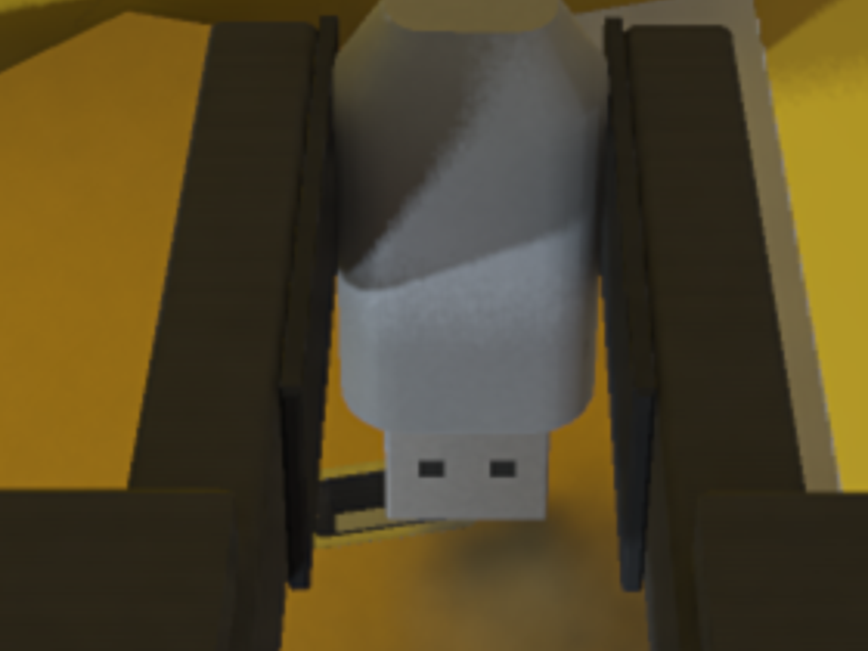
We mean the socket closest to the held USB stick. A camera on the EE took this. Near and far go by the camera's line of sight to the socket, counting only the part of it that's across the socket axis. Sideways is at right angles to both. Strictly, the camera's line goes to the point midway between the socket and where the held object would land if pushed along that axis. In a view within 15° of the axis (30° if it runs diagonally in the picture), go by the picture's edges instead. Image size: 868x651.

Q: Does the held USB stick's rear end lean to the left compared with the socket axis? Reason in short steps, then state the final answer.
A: Tip at [466, 494]
30 mm back along its center line: [469, 199]
If it were straight, that would be at [367, 258]
The difference has a component of 119.0 px to the right
At about 14.98 px/mm, that's 119.0 / 14.98 = 7.9 mm
Its rear end leans asin(7.9 / 30) = 15° that way, so its tip points to the left
Final answer: No
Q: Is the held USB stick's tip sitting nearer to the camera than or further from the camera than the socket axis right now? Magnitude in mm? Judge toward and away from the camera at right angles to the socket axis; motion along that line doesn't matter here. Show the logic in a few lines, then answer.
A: Tip at [466, 494], socket at [393, 497]
Gap along the axis ≈ 3.4 mm
Pushed straight in, it lands at [476, 517]
Its miss has a component of 59.0 px nearer to the camera
Scale that way ≈ 12.08 px/mm
Offset = 59.0 / 12.08 = 4.9 mm
Final answer: Nearer, 4.9 mm
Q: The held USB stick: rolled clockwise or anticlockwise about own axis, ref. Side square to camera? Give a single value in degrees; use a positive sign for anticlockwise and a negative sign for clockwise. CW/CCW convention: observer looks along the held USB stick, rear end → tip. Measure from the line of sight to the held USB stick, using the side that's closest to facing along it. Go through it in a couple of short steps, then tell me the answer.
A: Across its tip, its midline runs from [387, 493] to [546, 494]
Square to the camera, that would run from [387, 493] to [546, 494]
So it's rolled about 0°
Final answer: 0
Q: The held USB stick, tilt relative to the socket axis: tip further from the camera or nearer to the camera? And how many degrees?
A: Nearer, 2°
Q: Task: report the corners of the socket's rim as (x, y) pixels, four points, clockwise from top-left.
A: [318, 479], [469, 456], [471, 516], [315, 539]
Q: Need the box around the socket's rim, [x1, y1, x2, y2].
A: [315, 456, 471, 539]
